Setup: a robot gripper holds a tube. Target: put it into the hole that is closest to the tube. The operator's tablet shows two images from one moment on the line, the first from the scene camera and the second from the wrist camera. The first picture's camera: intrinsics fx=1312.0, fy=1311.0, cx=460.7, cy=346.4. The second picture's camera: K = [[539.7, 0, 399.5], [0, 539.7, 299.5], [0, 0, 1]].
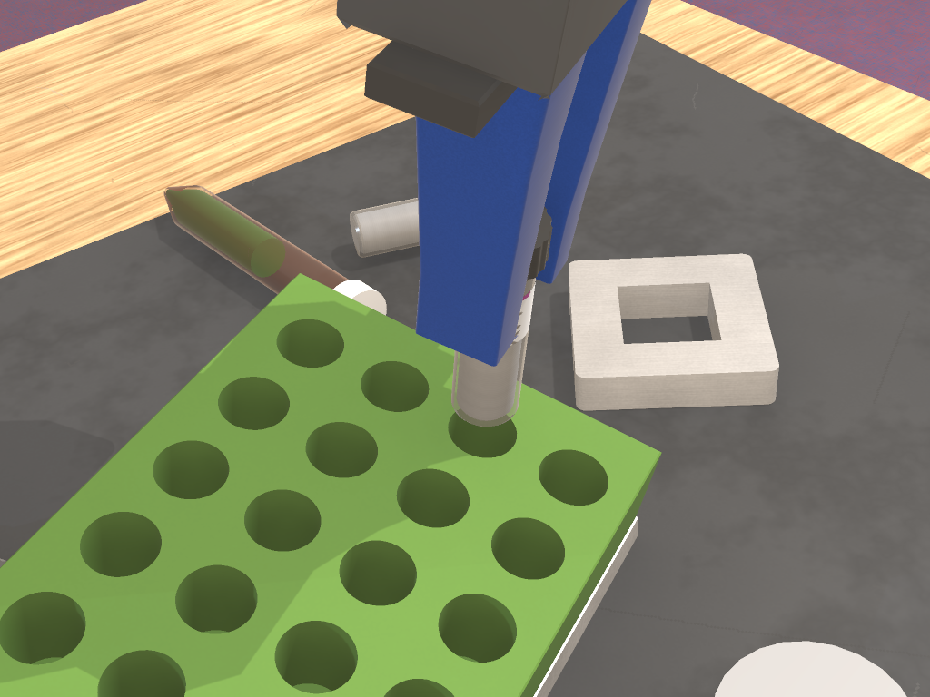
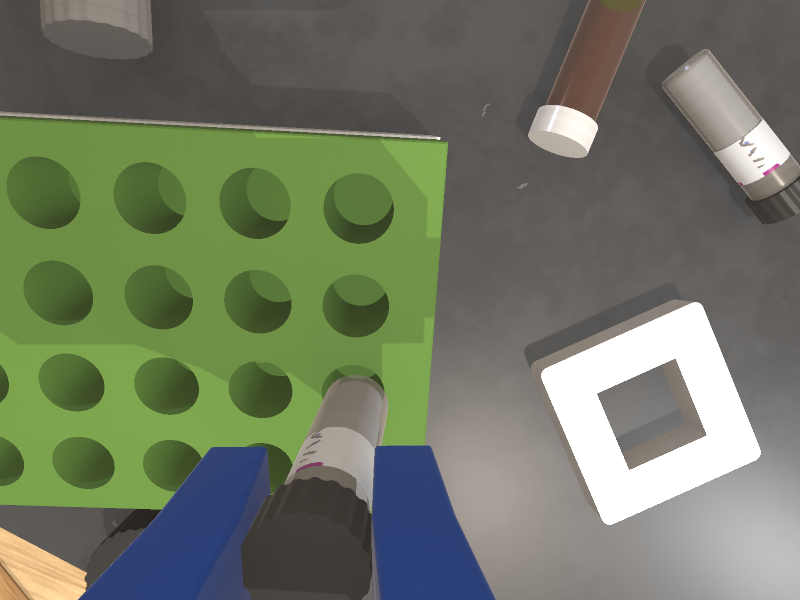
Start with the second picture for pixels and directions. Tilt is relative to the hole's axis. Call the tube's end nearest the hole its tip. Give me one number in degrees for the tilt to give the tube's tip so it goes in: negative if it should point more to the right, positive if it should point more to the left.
+5°

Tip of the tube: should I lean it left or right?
Left.

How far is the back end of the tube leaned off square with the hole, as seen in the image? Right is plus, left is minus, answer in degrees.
-5°

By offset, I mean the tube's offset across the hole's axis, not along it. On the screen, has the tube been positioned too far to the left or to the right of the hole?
It has been positioned too far to the right.

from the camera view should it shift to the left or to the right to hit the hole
to the left

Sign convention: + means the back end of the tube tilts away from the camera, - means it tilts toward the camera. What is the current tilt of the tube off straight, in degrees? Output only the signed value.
-3

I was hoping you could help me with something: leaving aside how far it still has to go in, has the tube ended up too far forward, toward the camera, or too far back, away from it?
forward

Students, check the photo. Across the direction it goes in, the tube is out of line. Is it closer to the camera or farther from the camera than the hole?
Closer
